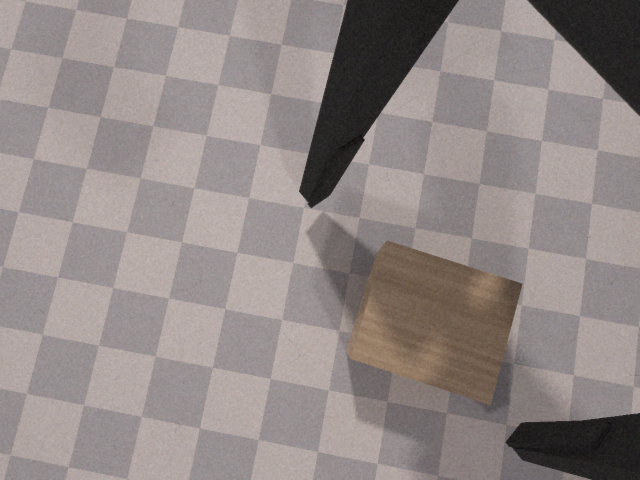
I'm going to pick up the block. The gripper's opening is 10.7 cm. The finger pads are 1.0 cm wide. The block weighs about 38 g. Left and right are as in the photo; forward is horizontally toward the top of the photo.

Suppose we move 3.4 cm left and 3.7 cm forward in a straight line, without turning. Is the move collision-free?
No.
